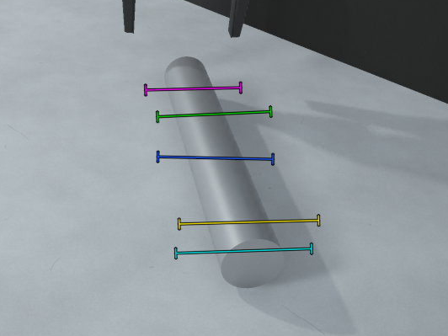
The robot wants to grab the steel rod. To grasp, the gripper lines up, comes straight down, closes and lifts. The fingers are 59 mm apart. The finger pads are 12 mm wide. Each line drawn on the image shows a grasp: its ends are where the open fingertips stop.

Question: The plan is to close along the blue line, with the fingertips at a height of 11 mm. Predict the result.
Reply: It's held firmly, and lifts cleanly.
